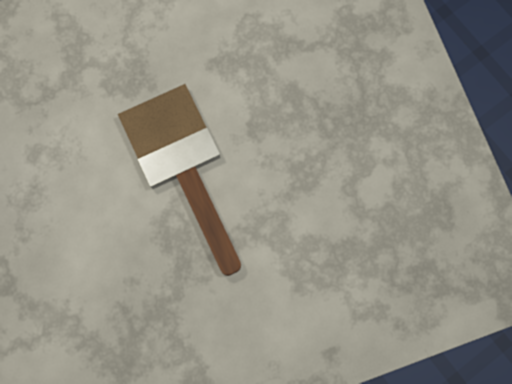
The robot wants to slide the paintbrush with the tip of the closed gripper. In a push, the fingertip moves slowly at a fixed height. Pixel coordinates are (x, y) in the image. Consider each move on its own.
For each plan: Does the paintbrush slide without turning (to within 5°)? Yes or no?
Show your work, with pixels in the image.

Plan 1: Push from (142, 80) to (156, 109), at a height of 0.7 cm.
Center of mass: (182, 163)
Looking along the push, its line passes 0.1 cm left of the center of mass.
That leaves almost no lever to turn it.
Answer: Yes

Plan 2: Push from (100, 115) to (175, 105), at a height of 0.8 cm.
Center of mass: (182, 163)
Looking along the push, its line passes 5.2 cm left of the center of mass.
Pushing on the left turns it clockwise.
Answer: No

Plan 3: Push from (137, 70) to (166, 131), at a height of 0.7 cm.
Center of mass: (182, 163)
Looking along the push, its line passes 0.1 cm right of the center of mass.
That leaves almost no lever to turn it.
Answer: Yes

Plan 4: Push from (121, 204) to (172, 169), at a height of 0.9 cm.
Center of mass: (182, 163)
The line of the push goes through the center of mass.
That leaves almost no lever to turn it.
Answer: Yes

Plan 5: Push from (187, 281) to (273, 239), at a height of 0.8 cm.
Center of mass: (182, 163)
Looking along the push, its line passes 9.3 cm right of the center of mass.
Pushing on the right turns it counterclockwise.
Answer: No

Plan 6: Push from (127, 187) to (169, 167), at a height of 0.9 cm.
Center of mass: (182, 163)
The line of the push goes through the center of mass.
That leaves almost no lever to turn it.
Answer: Yes
